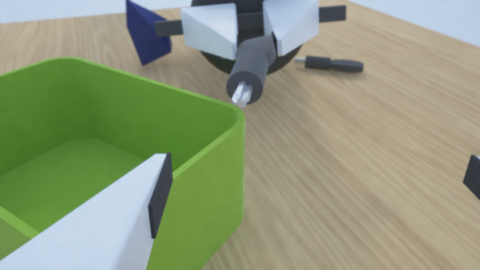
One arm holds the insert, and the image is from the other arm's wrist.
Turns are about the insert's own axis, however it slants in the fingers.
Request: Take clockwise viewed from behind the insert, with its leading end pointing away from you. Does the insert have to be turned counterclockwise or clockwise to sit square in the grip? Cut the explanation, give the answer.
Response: counterclockwise
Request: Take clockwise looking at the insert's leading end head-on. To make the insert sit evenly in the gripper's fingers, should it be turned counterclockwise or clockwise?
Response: clockwise
